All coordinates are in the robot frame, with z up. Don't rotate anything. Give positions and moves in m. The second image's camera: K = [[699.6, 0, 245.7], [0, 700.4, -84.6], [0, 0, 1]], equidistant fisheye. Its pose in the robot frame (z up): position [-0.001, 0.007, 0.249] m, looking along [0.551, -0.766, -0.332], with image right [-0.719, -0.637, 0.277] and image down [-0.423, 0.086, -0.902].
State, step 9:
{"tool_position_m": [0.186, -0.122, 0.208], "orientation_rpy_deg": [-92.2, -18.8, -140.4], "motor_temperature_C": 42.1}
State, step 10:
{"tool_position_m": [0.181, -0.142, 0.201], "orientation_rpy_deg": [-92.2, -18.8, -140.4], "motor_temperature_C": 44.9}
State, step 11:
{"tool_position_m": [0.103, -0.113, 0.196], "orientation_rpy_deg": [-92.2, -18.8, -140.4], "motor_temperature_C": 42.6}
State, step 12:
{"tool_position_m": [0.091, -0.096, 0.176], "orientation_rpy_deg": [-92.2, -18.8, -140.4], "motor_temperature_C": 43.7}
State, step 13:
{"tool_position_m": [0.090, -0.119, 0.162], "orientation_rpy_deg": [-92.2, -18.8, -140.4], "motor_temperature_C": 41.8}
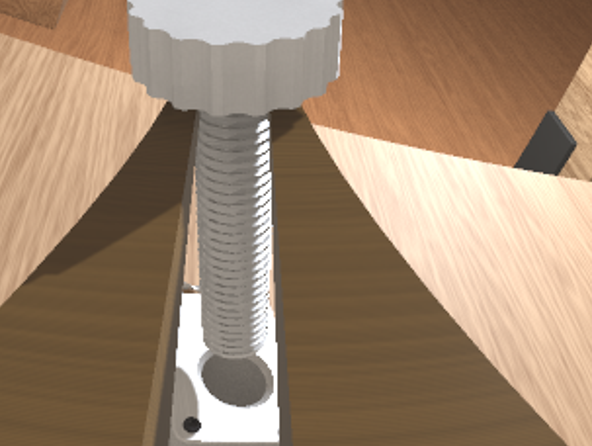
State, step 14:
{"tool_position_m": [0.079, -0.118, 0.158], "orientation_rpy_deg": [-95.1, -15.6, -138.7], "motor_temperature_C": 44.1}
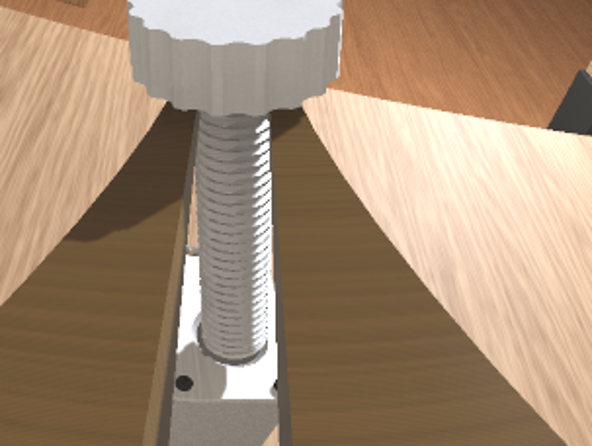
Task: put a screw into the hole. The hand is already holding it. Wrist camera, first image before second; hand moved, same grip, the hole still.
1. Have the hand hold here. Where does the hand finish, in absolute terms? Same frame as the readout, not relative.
[0.079, -0.118, 0.158]
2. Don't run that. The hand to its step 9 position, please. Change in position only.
[0.107, -0.004, 0.050]
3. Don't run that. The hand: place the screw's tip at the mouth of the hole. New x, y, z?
[0.082, -0.121, 0.153]
